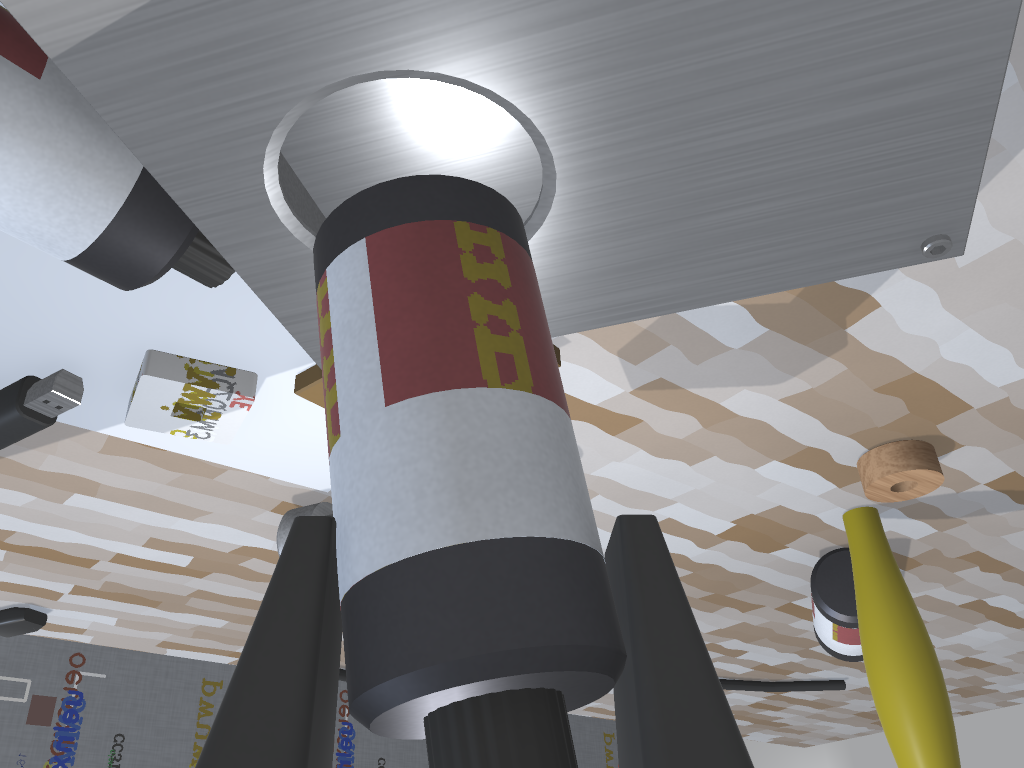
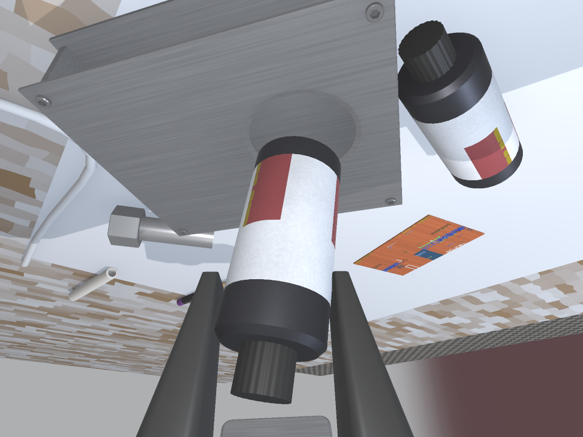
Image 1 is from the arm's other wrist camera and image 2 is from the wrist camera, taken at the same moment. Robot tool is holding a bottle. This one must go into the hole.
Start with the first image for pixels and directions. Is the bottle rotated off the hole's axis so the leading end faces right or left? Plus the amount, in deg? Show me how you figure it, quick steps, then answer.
Leading end at (419, 241)
50 mm back along its center line: (470, 562)
If it were straight, that would be at (415, 565)
The difference has a component of 54.9 px right
At about 8.5 px/mm, that's 54.9 / 8.5 = 6.5 mm
Its back end leans asin(6.5 / 50) = 7° that way, so its leading end points left
=> left, 7°
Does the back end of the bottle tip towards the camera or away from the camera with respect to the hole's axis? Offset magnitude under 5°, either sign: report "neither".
neither
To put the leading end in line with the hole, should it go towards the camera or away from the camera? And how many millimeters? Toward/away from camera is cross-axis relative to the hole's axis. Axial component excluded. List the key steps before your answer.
The first image: leading end at (419, 241), hole at (412, 189)
The second image: leading end at (299, 163), hole at (302, 138)
Let g be the gap along the axis, d the offset away from the first image's camera, and s the offset to the right in the first image
s ≈ 1.2 mm
In the first image it looks 7.4 mm out along the axis: 0.71 g + 0.7 d = 7.4
In the second image it looks 9.0 mm out along the axis: 0.71 g - 0.7 d - 0.1 s = 9.0
Solving: g = 11.6 mm, d = -1.2 mm
=> away, 1.2 mm
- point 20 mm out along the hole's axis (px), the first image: (410, 291)
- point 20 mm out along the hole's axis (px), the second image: (303, 179)
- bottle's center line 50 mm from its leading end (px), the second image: (278, 290)
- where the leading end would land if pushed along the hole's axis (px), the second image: (298, 140)
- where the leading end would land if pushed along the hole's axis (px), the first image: (420, 183)
